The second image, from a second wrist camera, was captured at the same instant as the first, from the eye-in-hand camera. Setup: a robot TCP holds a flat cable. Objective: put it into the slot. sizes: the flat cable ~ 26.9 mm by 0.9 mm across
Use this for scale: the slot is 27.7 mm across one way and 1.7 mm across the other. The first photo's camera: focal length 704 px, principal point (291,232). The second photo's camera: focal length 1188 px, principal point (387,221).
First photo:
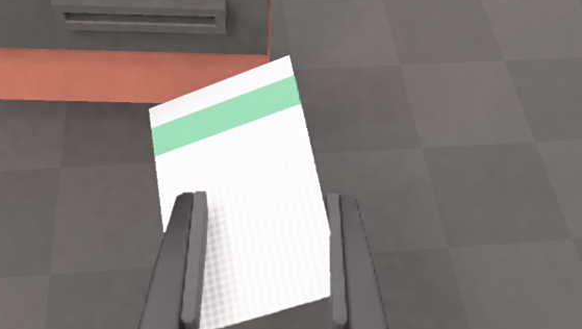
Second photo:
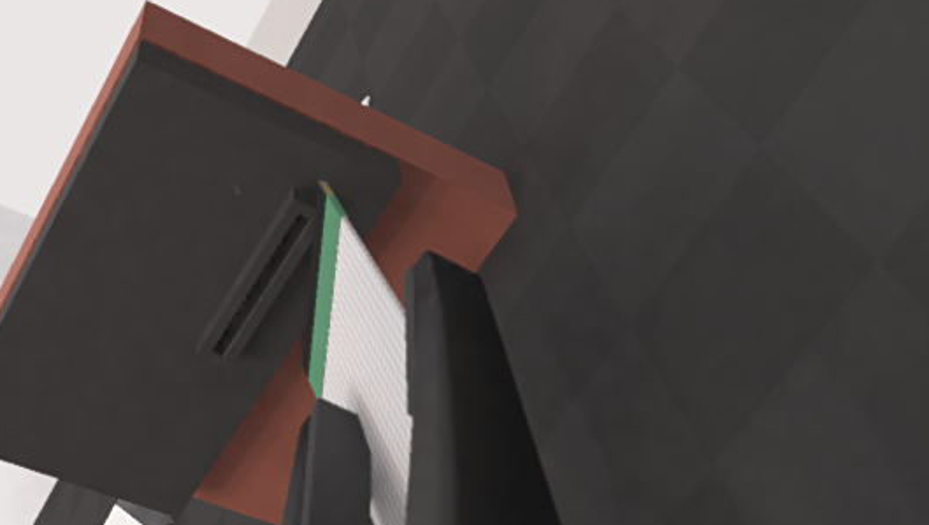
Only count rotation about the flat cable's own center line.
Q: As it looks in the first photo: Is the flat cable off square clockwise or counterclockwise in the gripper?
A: Counterclockwise

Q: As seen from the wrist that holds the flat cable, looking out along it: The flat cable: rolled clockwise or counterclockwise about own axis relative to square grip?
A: Counterclockwise

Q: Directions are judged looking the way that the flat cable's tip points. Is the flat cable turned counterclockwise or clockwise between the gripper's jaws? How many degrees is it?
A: Counterclockwise, 22.0 degrees

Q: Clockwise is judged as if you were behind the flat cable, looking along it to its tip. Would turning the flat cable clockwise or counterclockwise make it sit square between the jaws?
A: Clockwise
